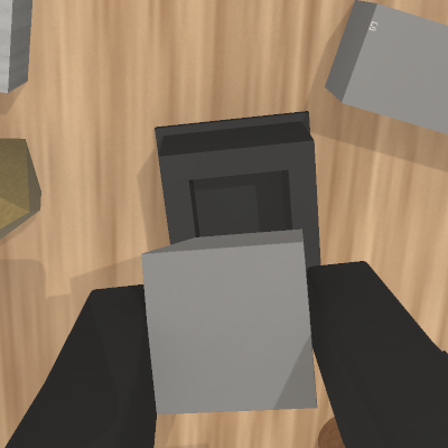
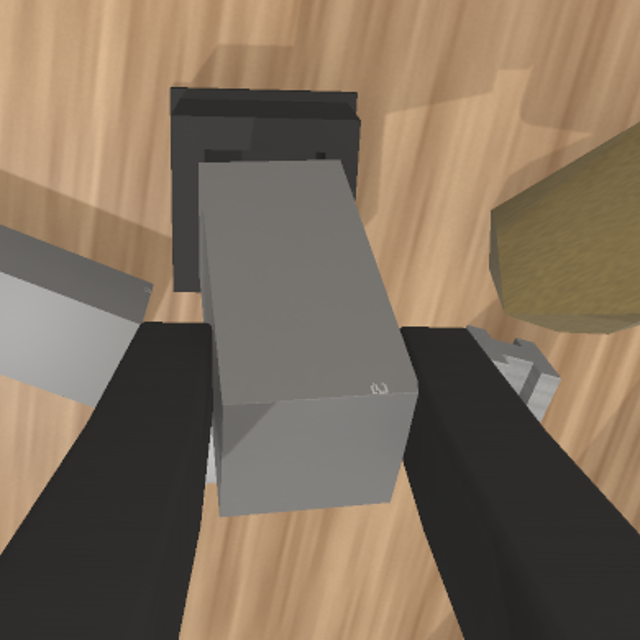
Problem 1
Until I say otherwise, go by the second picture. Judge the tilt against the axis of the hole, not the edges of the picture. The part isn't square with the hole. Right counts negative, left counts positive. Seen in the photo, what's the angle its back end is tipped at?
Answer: -4°
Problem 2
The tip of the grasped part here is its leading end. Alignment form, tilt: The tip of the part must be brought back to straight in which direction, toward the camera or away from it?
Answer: The tip must be brought back 21° away from the camera.
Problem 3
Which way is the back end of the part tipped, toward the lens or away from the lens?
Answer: Away from the lens
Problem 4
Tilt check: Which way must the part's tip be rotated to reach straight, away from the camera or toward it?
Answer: The tip must be rotated 21° away from the camera.
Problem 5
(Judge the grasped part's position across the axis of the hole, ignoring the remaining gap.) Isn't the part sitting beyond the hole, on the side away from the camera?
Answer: No
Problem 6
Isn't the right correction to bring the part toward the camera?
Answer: No
